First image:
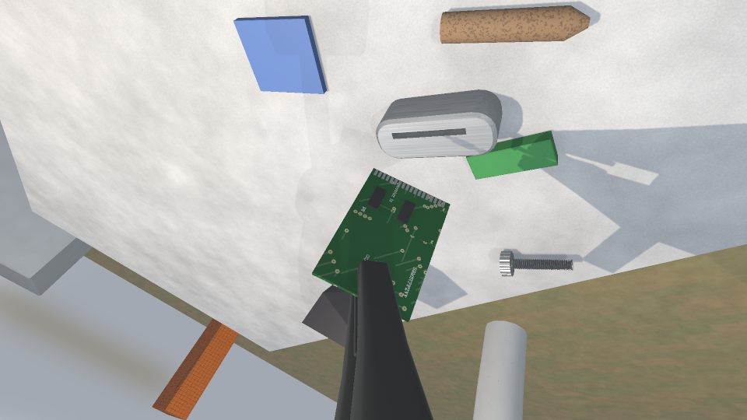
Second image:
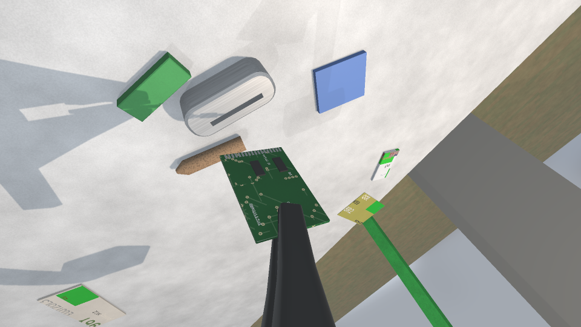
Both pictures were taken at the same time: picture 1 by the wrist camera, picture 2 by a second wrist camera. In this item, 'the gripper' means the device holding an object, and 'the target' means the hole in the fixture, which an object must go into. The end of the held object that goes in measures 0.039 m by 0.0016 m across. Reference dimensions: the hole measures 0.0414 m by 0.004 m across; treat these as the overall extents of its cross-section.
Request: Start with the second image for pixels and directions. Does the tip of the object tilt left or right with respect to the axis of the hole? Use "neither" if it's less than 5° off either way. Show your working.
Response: Tip at [251, 151]
30 mm back along its center line: [270, 186]
If it were straight, that would be at [268, 188]
The difference has a component of 2.5 px right
At about 1.88 px/mm, that's 2.5 / 1.88 = 1.3 mm
Its rear end leans asin(1.3 / 30) = 2° that way, so its tip points left
So: neither
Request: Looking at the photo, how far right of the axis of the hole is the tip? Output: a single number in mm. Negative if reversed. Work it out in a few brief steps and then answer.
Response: Tip at [251, 151], hole at [237, 109]
Gap along the axis ≈ 43.2 mm
Pushed straight in, it lands at [233, 112]
Its miss has a component of 4.5 px left
Scale that way ≈ 1.43 px/mm
Offset = 4.5 / 1.43 = 3.1 mm
So: -3.1
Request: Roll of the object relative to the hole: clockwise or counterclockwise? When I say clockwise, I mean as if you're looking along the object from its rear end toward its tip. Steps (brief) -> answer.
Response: Across its tip, its midline runs from [219, 156] to [280, 147]
Matched to the hole, that would run from [224, 168] to [279, 134]
So it's rolled about 33° clockwise
So: clockwise
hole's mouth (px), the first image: [427, 133]
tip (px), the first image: [411, 186]
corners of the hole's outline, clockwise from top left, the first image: [391, 133], [465, 128], [466, 134], [393, 139]
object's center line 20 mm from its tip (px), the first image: [396, 217]
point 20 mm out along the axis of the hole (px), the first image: [417, 156]
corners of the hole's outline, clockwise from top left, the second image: [209, 122], [261, 92], [263, 97], [212, 126]
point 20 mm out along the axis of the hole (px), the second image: [245, 126]
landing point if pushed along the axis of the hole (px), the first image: [433, 133]
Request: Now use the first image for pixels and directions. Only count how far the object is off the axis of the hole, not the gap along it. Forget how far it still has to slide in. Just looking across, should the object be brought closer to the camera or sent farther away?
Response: farther away
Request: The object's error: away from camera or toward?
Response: Toward the camera.
